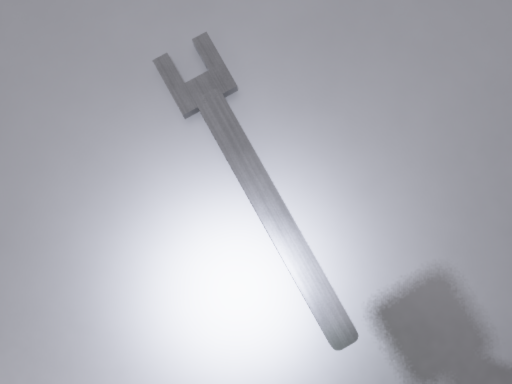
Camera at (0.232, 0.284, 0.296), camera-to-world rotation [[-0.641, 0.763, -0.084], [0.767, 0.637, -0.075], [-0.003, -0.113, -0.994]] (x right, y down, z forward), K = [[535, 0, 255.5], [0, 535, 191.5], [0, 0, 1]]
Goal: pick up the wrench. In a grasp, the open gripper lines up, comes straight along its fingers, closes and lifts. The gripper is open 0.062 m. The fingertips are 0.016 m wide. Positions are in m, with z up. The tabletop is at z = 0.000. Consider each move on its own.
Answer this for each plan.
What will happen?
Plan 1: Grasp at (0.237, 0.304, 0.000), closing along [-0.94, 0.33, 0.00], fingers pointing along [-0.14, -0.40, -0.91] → A finger hits the table on the way in.
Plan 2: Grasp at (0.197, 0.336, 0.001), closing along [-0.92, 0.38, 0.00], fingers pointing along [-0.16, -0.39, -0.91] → A finger hits the wrench on the way in.
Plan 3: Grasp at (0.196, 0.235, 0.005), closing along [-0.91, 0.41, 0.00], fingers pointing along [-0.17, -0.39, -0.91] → It's held firmly, and lifts cleanly.
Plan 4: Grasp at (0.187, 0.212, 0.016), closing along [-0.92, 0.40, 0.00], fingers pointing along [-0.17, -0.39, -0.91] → The fingers miss it, and close on air.
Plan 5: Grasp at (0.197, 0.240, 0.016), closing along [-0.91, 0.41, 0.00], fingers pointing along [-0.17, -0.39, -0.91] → The fingers miss it, and close on air.
